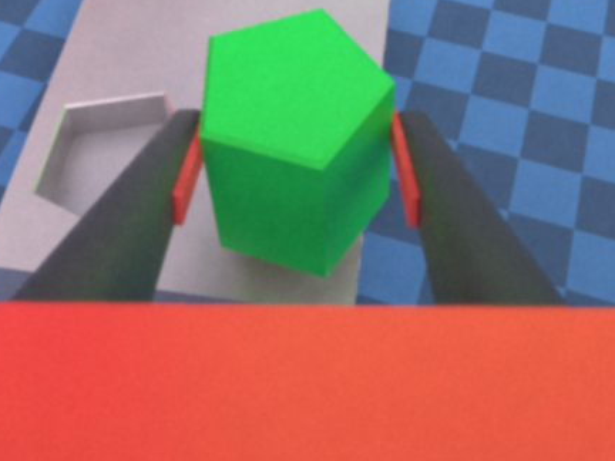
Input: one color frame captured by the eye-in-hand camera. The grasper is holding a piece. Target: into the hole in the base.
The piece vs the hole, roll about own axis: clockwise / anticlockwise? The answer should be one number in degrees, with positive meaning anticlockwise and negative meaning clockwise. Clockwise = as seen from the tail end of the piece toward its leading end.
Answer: 8

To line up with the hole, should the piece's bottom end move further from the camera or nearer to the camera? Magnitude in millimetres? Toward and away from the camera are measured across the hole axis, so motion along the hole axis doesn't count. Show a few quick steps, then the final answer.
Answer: Leading end at (297,199), hole at (117,156)
Gap along the axis ≈ 9.4 mm
Pushed straight in, it lands at (297,223)
Its miss has a component of 98.2 px nearer to the camera
Scale that way ≈ 4.18 px/mm
Offset = 98.2 / 4.18 = 23.5 mm
Final answer: Further, 23.5 mm

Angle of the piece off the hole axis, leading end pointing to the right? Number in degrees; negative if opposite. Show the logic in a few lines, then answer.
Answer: Leading end at (297,199)
30 mm back along its center line: (291,111)
If it were straight, that would be at (295,111)
The difference has a component of 4.4 px to the left
At about 5.73 px/mm, that's 4.4 / 5.73 = 0.8 mm
Its tail end leans asin(0.8 / 30) = 2° that way, so its leading end points to the right
Final answer: 2

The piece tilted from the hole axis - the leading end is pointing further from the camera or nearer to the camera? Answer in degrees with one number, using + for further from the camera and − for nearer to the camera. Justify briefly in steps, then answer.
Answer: Leading end at (297,199)
30 mm back along its center line: (291,111)
If it were straight, that would be at (295,111)
The difference has a component of 1.0 px further from the camera
At about 4.79 px/mm, that's 1.0 / 4.79 = 0.2 mm
Its tail end leans asin(0.2 / 30) = 0° that way
Final answer: 0

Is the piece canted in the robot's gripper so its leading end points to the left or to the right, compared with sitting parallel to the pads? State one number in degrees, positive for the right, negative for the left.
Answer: 2

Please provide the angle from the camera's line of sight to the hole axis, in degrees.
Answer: 34°

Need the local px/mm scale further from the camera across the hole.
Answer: 3.9
